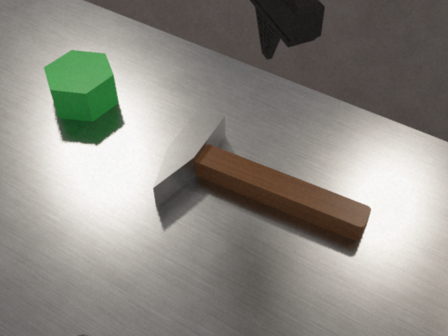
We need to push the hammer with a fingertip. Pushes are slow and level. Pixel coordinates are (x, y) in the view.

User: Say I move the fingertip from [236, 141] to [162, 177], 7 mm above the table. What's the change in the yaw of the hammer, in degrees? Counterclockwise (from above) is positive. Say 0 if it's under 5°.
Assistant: -39
